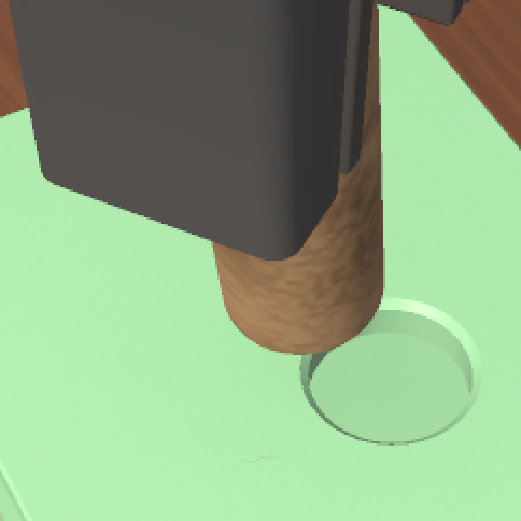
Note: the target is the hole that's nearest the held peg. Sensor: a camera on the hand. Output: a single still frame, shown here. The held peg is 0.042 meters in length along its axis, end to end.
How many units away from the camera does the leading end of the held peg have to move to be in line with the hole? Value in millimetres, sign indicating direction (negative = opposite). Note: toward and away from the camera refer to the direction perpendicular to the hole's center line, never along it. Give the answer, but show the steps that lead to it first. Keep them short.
Tip at (302, 283), hole at (390, 369)
Gap along the axis ≈ 11.5 mm
Pushed straight in, it lands at (303, 359)
Its miss has a component of 7.2 px further from the camera
Scale that way ≈ 8.32 px/mm
Offset = 7.2 / 8.32 = 0.9 mm
Answer: -0.9

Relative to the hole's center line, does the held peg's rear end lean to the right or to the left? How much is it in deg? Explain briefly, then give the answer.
Tip at (302, 283)
10 mm back along its center line: (295, 221)
If it were straight, that would be at (302, 208)
The difference has a component of 5.9 px to the left
At about 11.7 px/mm, that's 5.9 / 11.7 = 0.5 mm
Its rear end leans asin(0.5 / 10) = 3° that way, so its tip points to the right
Answer: left, 3°

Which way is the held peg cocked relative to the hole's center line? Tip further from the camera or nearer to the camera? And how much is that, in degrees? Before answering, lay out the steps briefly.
Tip at (302, 283)
10 mm back along its center line: (295, 221)
If it were straight, that would be at (302, 208)
The difference has a component of 12.4 px nearer to the camera
At about 8.9 px/mm, that's 12.4 / 8.9 = 1.4 mm
Its rear end leans asin(1.4 / 10) = 8° that way, so its tip points further from the camera
Answer: further, 8°

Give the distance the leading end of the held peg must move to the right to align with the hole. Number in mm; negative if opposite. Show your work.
Tip at (302, 283), hole at (390, 369)
Gap along the axis ≈ 11.5 mm
Pushed straight in, it lands at (303, 359)
Its miss has a component of 87.8 px to the left
Scale that way ≈ 10.33 px/mm
Offset = 87.8 / 10.33 = 8.5 mm
Answer: 8.5
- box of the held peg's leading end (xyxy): [222, 215, 383, 354]
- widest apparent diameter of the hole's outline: 165 px
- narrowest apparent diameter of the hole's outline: 132 px
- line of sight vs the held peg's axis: 32°
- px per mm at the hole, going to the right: 10.4
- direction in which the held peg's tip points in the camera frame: [0.10, 0.38, 0.92]
